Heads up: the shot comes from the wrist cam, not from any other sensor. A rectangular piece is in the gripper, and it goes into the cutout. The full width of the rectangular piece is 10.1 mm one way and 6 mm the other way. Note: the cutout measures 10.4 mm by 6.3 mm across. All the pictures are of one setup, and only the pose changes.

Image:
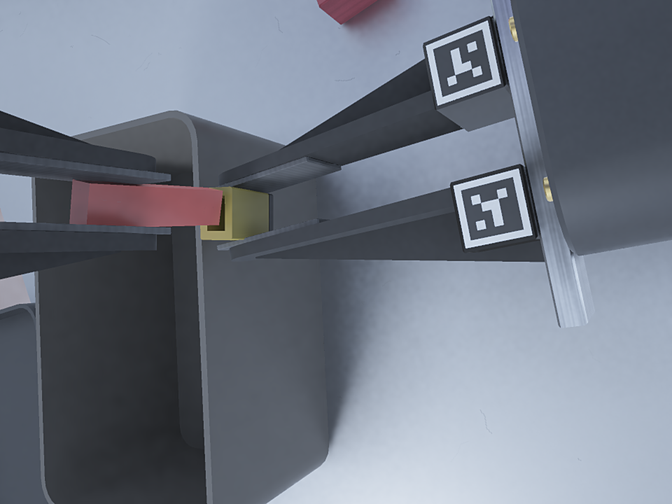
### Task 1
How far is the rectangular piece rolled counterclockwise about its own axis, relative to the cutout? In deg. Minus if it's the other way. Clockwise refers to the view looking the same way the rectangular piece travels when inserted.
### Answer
-11
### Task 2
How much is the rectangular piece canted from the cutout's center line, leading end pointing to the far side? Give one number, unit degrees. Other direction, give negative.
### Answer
-5

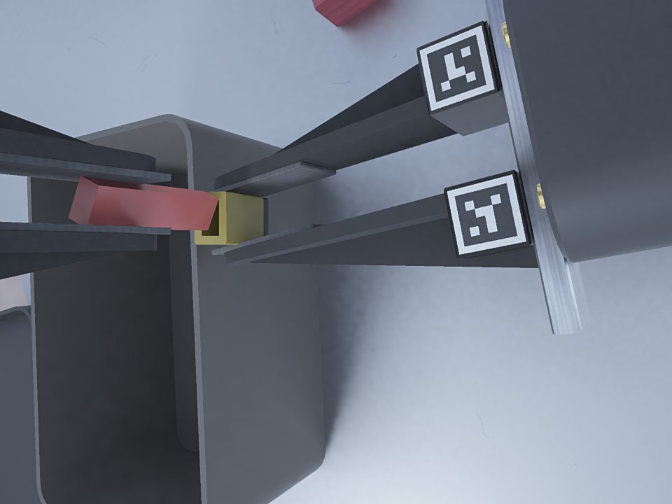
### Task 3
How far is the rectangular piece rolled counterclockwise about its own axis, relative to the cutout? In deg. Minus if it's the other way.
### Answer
-24
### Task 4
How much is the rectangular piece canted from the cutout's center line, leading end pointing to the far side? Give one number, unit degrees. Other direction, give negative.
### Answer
0
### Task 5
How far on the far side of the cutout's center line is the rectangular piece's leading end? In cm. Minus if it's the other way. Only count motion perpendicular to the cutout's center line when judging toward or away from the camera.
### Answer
0.17

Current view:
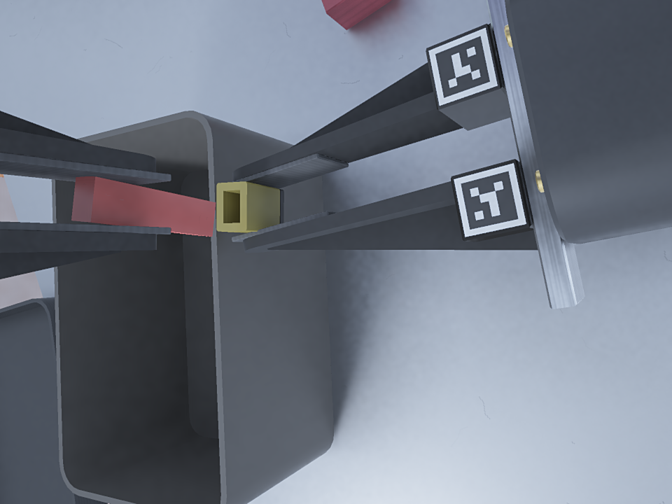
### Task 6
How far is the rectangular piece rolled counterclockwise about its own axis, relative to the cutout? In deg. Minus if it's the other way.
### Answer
-5
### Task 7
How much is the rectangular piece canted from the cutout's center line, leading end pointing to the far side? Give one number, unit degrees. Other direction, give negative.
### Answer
-1
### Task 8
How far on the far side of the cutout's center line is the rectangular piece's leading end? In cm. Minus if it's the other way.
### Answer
0.00

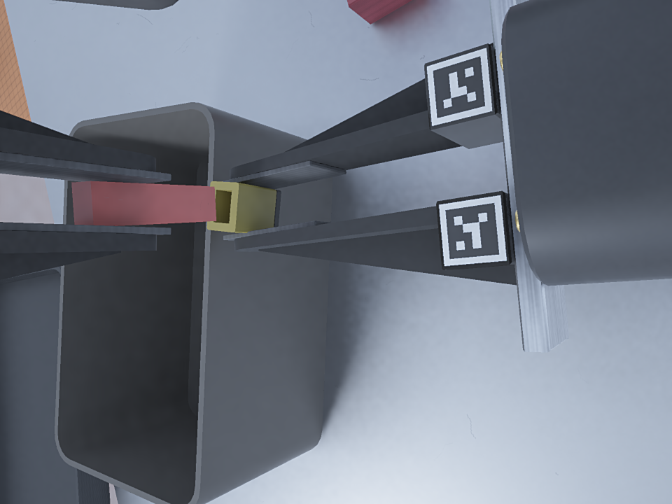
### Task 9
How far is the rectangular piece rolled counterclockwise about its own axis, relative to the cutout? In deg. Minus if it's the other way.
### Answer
6
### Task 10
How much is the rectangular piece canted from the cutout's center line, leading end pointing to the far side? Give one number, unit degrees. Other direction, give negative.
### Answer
3
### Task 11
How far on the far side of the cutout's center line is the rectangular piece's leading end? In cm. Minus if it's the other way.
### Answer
-0.25
